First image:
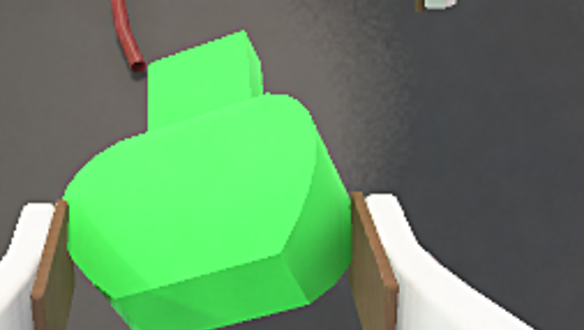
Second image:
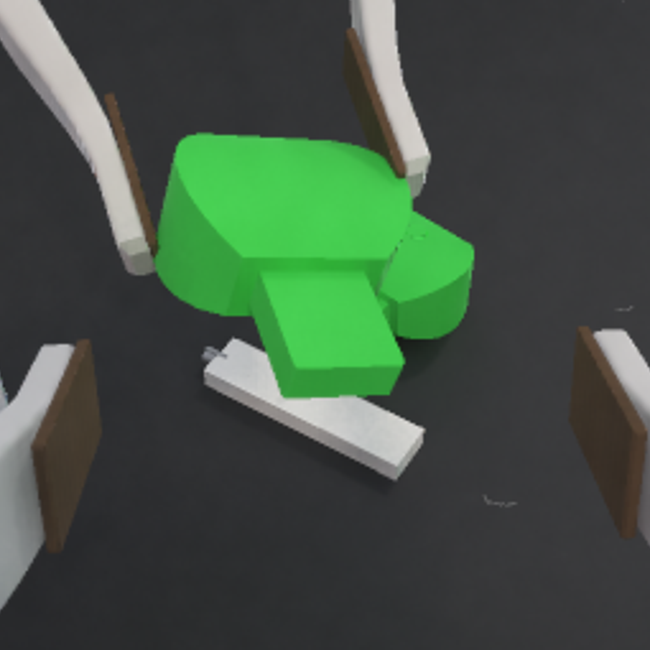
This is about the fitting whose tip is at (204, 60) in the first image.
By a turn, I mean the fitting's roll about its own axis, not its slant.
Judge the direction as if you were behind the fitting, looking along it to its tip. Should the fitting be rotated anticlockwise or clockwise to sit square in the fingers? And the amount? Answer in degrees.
clockwise, 22 deg

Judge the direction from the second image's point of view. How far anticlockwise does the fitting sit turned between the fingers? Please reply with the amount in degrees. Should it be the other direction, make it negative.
-22

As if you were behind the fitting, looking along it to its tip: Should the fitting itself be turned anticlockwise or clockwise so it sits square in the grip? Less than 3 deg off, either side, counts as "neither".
clockwise

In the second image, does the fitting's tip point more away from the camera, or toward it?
toward

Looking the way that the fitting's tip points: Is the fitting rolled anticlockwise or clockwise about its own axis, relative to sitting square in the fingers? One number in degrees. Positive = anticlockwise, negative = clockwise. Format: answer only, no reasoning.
22

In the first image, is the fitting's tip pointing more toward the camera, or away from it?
away
